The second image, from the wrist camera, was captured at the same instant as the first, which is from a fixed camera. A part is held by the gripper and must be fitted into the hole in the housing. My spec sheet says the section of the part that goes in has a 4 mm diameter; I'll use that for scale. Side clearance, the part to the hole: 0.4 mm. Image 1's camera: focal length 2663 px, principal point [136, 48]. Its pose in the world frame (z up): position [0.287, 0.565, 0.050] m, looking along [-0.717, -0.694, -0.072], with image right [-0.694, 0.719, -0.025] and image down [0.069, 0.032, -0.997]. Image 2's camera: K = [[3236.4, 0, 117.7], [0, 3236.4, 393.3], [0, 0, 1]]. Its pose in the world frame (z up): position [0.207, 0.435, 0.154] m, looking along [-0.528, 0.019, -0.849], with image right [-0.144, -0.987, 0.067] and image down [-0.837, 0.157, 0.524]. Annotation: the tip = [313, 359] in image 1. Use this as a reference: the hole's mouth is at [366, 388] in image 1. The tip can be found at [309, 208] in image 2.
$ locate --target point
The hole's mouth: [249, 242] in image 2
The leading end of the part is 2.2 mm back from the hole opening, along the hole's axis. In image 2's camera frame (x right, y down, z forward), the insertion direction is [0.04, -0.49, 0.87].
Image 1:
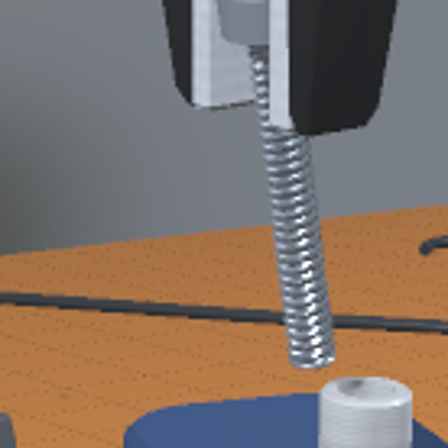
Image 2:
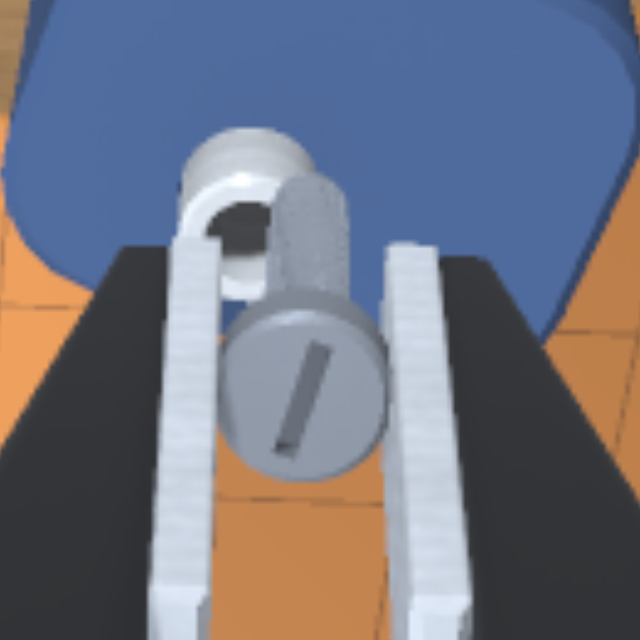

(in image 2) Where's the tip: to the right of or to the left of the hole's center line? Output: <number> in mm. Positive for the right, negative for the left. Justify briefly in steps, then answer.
Tip at [309, 208], hole at [249, 242]
Gap along the axis ≈ 2.2 mm
Pushed straight in, it lands at [309, 189]
Its miss has a component of 59.9 px to the right
Scale that way ≈ 19.19 px/mm
Offset = 59.9 / 19.19 = 3.1 mm
Final answer: 3.1

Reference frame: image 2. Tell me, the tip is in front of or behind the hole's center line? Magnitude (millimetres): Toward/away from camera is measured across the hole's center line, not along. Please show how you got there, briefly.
Image 2: tip at [309, 208], hole at [249, 242]
Image 1: tip at [313, 359], hole at [366, 388]
Let g be the gap along the axis, d the offset away from image 2's camera, and s the offset to the right in image 2
s ≈ 3.1 mm
In image 2 it looks -1.8 mm out along the axis: 0.45 g + 0.89 d - 0.02 s = -1.8
In image 1 it looks 2.2 mm out along the axis: 0.95 g + 0.21 d + 0.22 s = 2.2
Solving: g = 2.3 mm, d = -3.1 mm
Final answer: 3.1 mm in front

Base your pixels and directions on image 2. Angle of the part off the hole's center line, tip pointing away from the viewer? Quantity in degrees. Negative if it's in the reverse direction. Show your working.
If it were straight, the part would be seen about 26° from end-on
It's seen about 14° from end-on
Its rear end leans 26 - 14 = 12° toward the viewer, so its tip points away from the viewer
Final answer: 12

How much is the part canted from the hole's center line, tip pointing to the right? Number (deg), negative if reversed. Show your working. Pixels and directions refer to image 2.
Tip at [309, 208]
30 mm back along its center line: [303, 382]
If it were straight, that would be at [314, 515]
The difference has a component of 11.9 px to the left
At about 23.36 px/mm, that's 11.9 / 23.36 = 0.5 mm
Its rear end leans asin(0.5 / 30) = 1° that way, so its tip points to the right
Final answer: 1
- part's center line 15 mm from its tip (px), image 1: [290, 189]
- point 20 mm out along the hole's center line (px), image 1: [373, 148]
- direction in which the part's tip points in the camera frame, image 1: [0.14, 0.94, 0.32]
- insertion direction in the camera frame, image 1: [-0.01, 0.98, 0.18]
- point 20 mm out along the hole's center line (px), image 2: [245, 433]
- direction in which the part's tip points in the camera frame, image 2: [0.06, -0.30, 0.95]
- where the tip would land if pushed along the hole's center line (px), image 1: [312, 386]
